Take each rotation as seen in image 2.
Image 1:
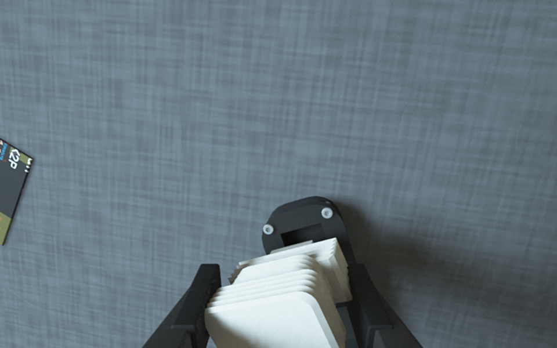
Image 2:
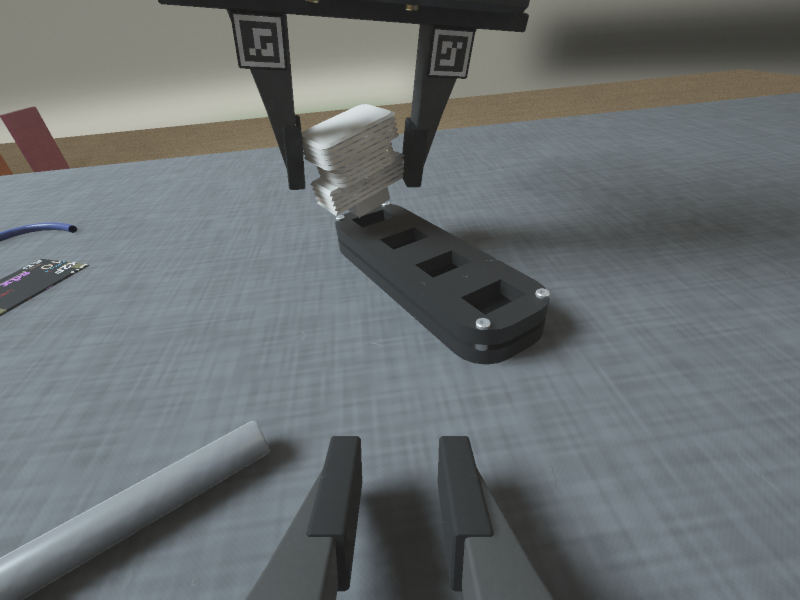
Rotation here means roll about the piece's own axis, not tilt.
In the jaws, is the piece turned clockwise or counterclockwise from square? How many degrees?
Counterclockwise, 25 deg
